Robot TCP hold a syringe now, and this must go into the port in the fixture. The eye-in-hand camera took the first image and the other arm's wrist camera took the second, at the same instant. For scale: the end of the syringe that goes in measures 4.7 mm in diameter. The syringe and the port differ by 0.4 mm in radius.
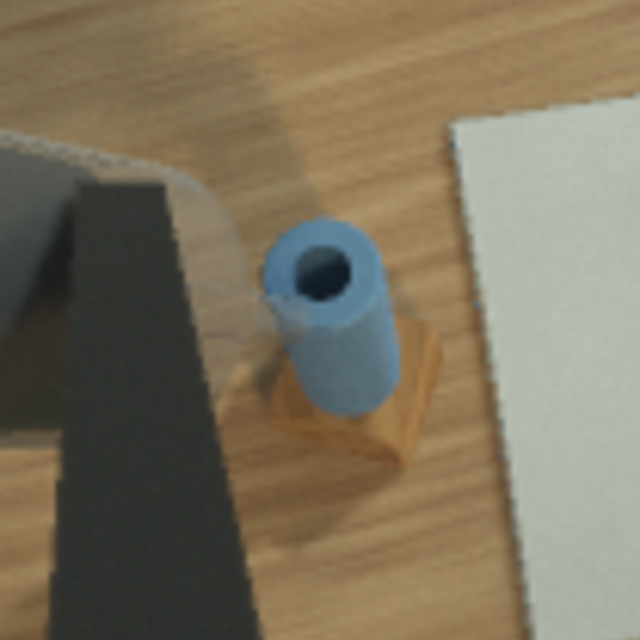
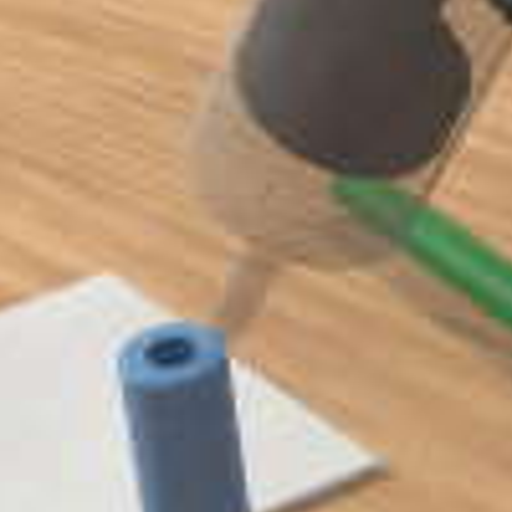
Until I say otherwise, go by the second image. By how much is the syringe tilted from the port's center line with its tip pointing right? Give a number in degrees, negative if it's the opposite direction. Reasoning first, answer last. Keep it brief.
Tip at (225, 328)
30 mm back along its center line: (326, 124)
If it were straight, that would be at (186, 57)
The difference has a component of 124.7 px right
At about 10.96 px/mm, that's 124.7 / 10.96 = 11.4 mm
Its back end leans asin(11.4 / 30) = 22° that way, so its tip points left
So: -22
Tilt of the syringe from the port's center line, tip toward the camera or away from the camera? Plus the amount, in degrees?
Away, 20 deg
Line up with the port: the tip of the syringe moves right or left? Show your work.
Tip at (225, 328), port at (171, 352)
Gap along the axis ≈ 2.0 mm
Pushed straight in, it lands at (227, 345)
Its miss has a component of 56.8 px right
Scale that way ≈ 10.13 px/mm
Offset = 56.8 / 10.13 = 5.6 mm
So: Left
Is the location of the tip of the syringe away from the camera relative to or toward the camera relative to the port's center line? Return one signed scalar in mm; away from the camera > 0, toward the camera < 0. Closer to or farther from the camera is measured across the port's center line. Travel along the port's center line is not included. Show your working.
The second image: tip at (225, 328), port at (171, 352)
The first image: tip at (294, 320), port at (321, 273)
Let g be the gap along the axis, d the offset away from the second image's camera, and s the offset to the right in the second image
s ≈ 5.6 mm
In the second image it looks 1.5 mm out along the axis: 0.83 g + 0.55 d - 0.01 s = 1.5
In the first image it looks -3.5 mm across the axis (right is positive): 0.81 d - 0.58 s = -3.5
Solving: g = 2.1 mm, d = -0.3 mm
So: -0.3
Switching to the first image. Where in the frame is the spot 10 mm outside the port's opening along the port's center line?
(308, 230)
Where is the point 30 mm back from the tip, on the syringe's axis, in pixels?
(71, 299)
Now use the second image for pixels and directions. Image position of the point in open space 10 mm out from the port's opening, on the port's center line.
(158, 265)
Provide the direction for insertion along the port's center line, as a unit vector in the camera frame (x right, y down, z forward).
[0.16, 0.91, 0.39]
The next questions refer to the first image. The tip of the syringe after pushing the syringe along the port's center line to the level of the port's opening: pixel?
(296, 328)
